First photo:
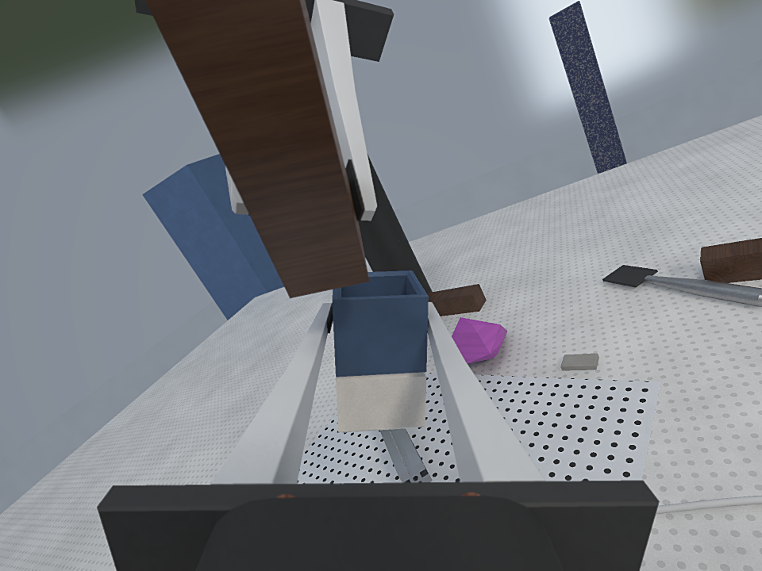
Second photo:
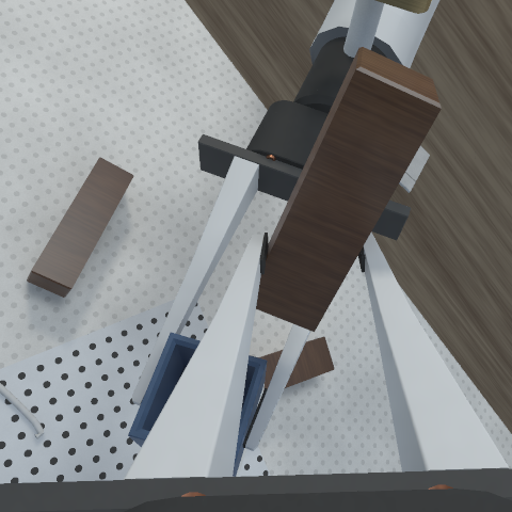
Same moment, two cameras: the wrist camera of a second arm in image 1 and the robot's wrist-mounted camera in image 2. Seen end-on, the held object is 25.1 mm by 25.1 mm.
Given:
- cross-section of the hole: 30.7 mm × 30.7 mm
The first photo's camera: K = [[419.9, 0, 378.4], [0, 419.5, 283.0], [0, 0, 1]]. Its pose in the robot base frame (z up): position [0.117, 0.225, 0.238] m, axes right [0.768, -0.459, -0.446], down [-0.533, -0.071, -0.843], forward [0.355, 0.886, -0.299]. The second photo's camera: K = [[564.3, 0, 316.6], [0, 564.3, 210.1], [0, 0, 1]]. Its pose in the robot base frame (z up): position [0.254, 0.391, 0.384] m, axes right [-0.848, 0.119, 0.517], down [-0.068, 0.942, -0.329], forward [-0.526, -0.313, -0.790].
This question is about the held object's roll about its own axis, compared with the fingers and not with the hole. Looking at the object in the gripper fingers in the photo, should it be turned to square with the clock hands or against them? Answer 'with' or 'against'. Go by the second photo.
against

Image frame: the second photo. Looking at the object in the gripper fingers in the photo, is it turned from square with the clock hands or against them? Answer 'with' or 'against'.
with

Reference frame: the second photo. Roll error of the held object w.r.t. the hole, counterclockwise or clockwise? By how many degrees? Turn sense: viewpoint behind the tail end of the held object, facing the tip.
1° counterclockwise

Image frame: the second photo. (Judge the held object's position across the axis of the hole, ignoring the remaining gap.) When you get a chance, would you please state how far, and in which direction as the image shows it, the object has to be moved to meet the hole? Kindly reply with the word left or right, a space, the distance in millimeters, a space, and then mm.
left 30.1 mm

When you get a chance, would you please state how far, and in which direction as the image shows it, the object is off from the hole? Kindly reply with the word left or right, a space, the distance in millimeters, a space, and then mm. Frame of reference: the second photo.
right 30.1 mm

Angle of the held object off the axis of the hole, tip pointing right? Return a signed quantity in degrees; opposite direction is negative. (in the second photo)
-20

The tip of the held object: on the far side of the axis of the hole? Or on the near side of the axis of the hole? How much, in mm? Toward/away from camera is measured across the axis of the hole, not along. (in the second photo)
28.3 mm to the far side

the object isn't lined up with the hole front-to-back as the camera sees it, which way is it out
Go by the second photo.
back, away from the camera

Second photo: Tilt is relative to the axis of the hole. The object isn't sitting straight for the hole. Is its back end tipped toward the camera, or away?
Away

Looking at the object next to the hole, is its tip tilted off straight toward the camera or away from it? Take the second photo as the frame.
Its tip is tilted off toward the camera.
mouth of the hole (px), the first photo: [376, 283]
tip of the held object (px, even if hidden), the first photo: [327, 263]
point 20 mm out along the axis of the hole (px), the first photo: [376, 237]
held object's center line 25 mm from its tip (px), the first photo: [306, 203]
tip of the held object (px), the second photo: [284, 297]
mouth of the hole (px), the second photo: [200, 396]
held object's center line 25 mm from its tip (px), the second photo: [312, 244]
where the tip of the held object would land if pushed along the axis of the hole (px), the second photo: [281, 315]
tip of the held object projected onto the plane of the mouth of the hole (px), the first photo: [330, 316]

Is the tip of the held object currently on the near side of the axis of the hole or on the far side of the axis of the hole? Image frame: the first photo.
near side
